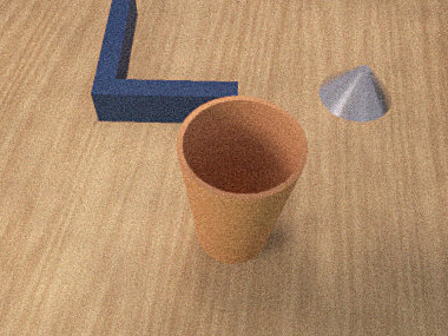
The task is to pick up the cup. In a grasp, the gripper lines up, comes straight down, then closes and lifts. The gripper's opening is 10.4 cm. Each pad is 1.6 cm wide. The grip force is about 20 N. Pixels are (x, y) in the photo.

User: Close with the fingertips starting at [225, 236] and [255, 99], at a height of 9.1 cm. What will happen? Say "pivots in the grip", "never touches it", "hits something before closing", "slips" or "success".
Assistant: success
